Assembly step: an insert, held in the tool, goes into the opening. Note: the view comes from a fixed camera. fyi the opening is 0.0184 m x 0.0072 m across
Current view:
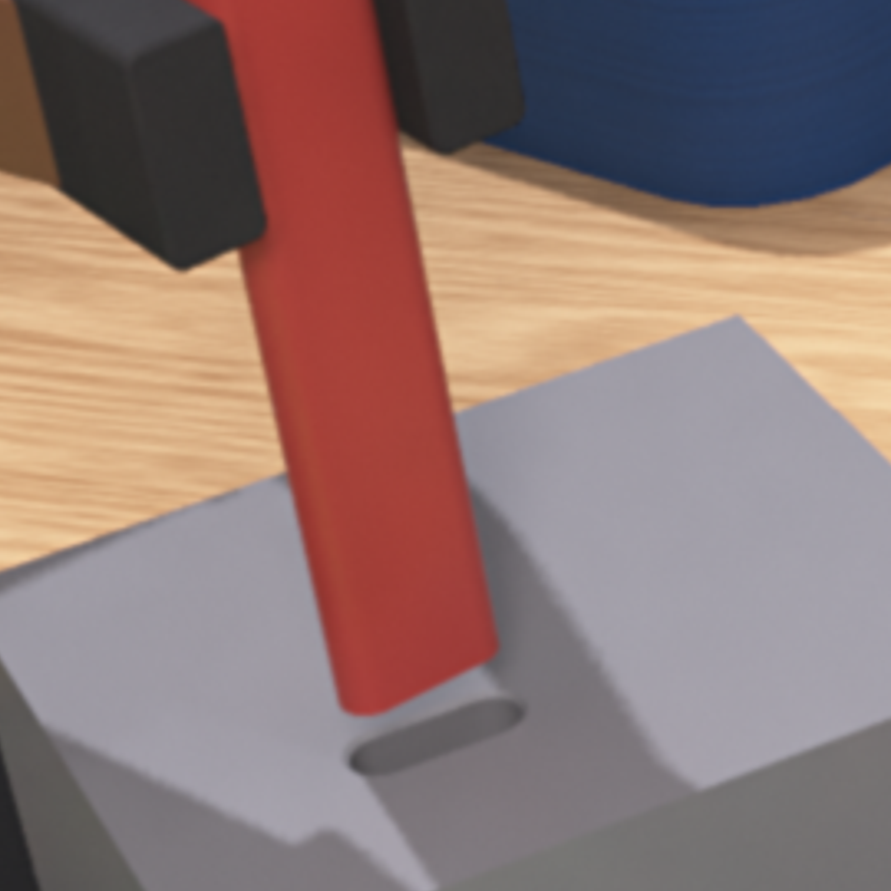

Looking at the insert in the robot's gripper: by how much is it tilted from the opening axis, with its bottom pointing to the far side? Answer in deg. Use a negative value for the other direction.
0.0
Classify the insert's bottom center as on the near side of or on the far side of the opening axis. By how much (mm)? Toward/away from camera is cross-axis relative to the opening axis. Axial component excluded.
1.2 mm to the far side
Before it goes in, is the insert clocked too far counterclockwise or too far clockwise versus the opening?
counterclockwise
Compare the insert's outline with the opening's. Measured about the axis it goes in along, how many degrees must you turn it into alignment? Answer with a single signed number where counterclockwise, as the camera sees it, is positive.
-10.9 degrees
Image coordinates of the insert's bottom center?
(419, 672)
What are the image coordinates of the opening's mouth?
(435, 732)
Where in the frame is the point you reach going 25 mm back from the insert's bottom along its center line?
(374, 461)
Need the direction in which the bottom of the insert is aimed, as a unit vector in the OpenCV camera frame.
[0.13, 0.80, 0.58]
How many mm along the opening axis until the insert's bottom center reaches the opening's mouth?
6.6 mm
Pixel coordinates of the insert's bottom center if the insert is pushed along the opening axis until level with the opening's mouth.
(430, 726)
